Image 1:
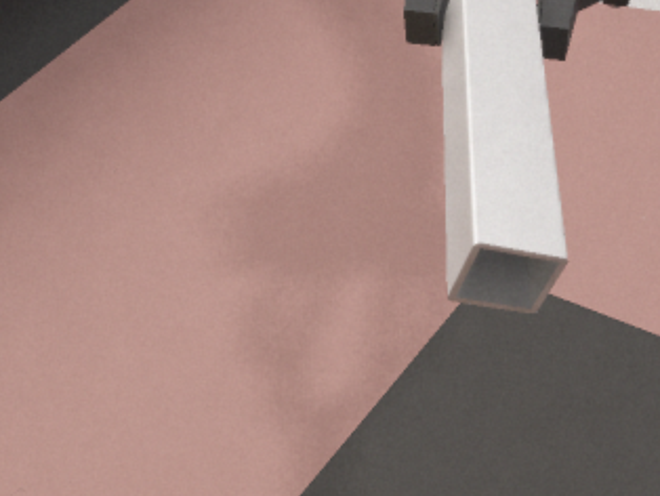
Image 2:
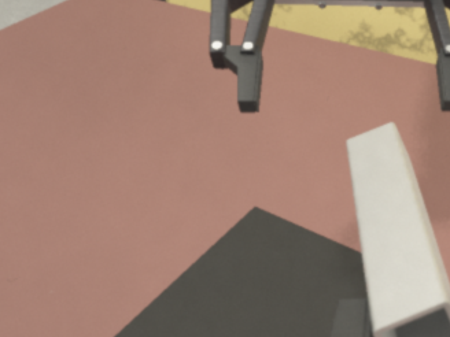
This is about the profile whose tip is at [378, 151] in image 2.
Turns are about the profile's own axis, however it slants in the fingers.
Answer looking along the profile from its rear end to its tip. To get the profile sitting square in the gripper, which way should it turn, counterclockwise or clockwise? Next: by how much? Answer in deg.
18° clockwise
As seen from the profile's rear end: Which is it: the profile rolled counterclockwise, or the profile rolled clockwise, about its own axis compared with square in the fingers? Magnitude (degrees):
18° counterclockwise
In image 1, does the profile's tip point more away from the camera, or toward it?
Toward
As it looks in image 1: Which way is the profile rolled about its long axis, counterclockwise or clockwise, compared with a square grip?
Clockwise
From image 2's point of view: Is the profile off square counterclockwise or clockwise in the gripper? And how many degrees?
18° counterclockwise
